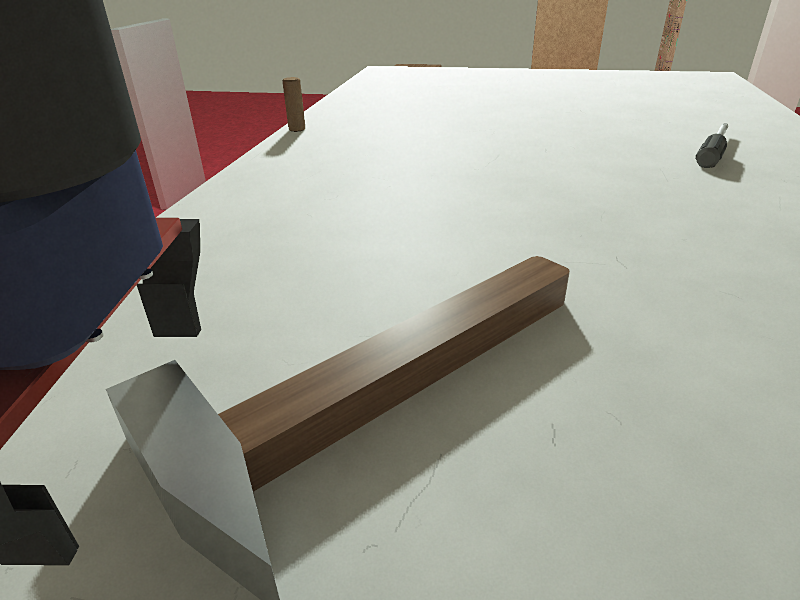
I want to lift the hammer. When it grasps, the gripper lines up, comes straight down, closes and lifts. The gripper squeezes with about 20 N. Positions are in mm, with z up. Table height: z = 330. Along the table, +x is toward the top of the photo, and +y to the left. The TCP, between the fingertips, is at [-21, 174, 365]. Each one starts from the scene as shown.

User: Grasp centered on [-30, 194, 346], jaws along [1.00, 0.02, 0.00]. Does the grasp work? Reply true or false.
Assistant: false

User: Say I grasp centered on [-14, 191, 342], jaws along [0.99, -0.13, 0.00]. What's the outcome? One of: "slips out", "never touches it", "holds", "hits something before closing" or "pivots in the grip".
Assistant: slips out

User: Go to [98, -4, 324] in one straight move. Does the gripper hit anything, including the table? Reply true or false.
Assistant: true

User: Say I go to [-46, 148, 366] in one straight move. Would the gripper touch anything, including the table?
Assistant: No.

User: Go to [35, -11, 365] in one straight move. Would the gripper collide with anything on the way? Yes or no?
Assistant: No

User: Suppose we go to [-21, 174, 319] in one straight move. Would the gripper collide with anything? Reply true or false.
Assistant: true
